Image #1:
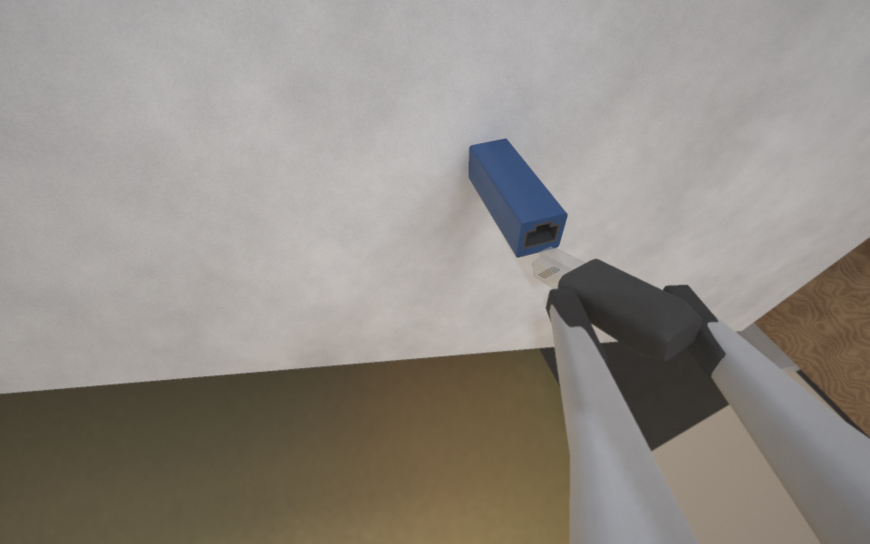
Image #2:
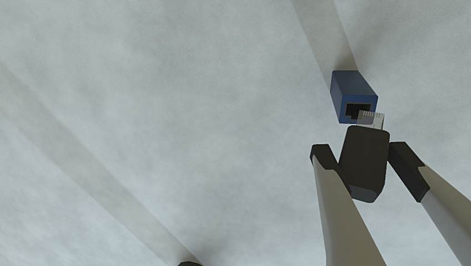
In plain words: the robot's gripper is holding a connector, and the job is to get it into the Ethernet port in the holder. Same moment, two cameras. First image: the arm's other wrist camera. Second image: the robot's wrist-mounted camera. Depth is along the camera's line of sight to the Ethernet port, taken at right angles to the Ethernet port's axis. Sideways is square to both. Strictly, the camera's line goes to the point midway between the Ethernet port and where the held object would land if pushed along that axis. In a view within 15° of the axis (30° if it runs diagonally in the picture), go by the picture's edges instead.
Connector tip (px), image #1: (544, 262)
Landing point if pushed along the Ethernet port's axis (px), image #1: (530, 240)
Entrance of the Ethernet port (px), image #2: (357, 109)
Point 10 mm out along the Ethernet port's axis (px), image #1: (553, 254)
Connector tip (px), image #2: (370, 116)
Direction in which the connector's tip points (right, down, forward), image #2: [0.44, -0.66, 0.62]
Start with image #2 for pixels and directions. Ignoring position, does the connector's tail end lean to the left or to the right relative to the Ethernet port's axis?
Left
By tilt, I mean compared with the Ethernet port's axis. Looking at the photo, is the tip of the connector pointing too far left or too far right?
It's pointing too far right.
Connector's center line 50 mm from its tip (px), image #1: (683, 339)
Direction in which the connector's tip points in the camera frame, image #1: [-0.50, -0.42, 0.76]
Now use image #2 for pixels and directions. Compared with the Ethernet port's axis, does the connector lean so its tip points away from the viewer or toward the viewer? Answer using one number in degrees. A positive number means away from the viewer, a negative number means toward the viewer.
-6
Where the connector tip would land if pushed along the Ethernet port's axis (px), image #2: (365, 108)
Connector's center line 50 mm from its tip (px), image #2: (356, 193)
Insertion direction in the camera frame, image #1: [-0.28, -0.72, 0.64]
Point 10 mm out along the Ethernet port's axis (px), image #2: (361, 117)
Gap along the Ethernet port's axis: 1.1 cm
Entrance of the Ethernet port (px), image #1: (541, 236)
